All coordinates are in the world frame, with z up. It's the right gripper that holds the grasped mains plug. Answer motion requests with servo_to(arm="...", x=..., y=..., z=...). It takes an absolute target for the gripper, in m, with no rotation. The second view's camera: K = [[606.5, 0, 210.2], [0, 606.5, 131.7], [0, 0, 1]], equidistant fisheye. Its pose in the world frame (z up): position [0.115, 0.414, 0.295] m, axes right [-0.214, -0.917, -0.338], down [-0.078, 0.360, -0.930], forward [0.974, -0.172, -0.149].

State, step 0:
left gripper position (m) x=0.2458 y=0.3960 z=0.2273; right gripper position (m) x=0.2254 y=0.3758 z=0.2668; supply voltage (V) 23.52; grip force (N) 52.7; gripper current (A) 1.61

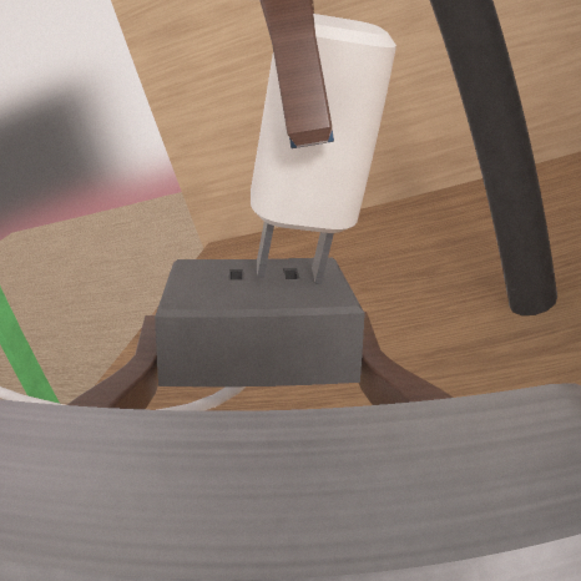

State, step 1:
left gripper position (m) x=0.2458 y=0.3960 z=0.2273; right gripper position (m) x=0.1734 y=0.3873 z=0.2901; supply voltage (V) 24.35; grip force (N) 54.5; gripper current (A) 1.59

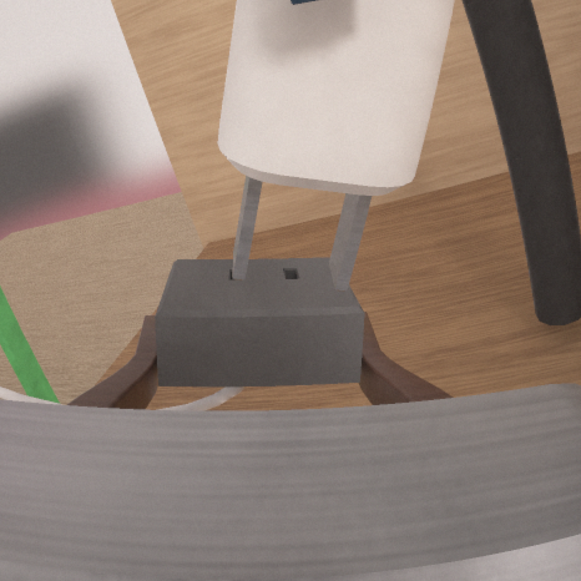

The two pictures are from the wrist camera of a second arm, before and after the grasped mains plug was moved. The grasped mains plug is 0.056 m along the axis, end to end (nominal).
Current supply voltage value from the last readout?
24.35 V
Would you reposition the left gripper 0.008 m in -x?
servo_to(arm="left", x=0.2378, y=0.3960, z=0.2273)
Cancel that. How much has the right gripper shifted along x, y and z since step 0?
x=-0.0520 y=0.0115 z=0.0233
